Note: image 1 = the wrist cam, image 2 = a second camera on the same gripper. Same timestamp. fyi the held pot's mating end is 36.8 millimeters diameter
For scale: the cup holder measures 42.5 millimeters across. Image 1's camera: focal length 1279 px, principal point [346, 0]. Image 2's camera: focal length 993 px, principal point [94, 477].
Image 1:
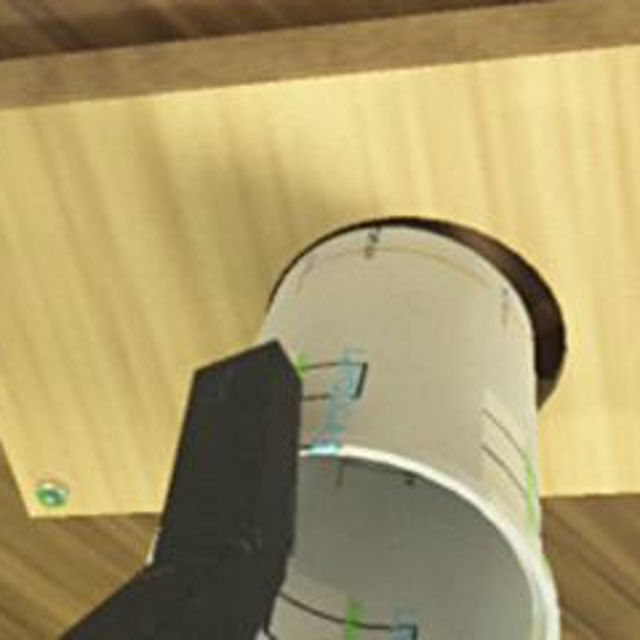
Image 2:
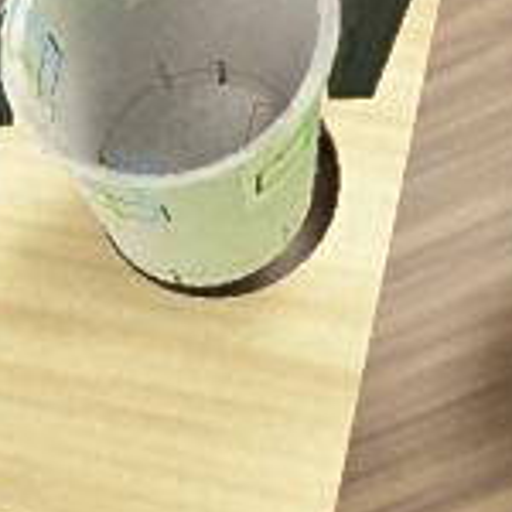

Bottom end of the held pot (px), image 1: [399, 342]
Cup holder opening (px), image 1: [414, 340]
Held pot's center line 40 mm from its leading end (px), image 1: [357, 562]
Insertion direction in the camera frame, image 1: [0.11, -0.44, 0.89]
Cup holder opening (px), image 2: [216, 181]
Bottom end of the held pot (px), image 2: [205, 182]
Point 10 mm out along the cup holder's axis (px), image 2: [216, 154]
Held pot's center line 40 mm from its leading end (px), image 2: [171, 54]
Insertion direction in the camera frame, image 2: [0.12, 0.15, 0.98]
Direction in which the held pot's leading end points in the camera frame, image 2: [0.22, 0.14, 0.97]
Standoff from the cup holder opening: 2.3 mm
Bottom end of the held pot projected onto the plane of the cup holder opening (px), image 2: [205, 188]
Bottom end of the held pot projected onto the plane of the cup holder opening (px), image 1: [400, 331]
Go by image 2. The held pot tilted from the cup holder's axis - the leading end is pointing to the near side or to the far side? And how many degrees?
0°
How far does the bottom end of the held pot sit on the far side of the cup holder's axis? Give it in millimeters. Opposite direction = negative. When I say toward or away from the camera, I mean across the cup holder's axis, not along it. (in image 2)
-1.3
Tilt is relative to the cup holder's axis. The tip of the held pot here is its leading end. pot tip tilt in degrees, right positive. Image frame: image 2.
6
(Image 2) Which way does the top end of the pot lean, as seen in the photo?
Left
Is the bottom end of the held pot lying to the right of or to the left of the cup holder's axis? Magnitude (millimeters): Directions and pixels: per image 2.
Left, 2.0 mm
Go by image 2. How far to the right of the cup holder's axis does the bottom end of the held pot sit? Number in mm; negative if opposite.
-2.0
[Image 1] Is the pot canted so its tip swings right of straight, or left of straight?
Right
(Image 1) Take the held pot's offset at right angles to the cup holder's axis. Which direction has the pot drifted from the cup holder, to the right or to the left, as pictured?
It has drifted to the left.
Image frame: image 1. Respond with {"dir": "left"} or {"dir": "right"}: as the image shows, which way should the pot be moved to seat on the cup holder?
{"dir": "right"}
